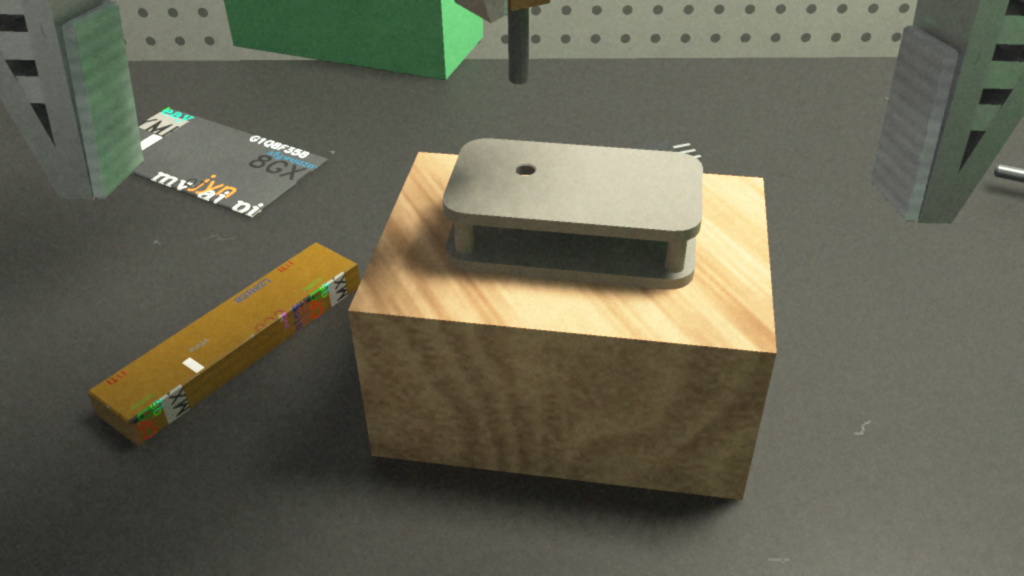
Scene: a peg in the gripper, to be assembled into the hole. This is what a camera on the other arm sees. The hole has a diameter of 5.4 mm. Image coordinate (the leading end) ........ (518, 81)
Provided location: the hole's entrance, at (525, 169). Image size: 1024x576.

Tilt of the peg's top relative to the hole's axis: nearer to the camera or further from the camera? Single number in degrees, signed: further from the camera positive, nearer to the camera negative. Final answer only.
-8
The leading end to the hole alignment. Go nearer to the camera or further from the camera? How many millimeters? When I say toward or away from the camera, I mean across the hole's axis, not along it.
further, 1.8 mm
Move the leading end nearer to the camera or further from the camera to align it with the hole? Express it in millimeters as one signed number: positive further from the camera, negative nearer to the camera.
1.8
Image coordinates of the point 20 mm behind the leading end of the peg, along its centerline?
(518, 11)
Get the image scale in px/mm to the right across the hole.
3.6
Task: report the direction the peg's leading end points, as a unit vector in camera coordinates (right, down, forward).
[0.01, 0.67, 0.74]
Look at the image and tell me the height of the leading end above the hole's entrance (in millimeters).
27.7 mm
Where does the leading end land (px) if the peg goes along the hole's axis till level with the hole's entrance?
(519, 173)
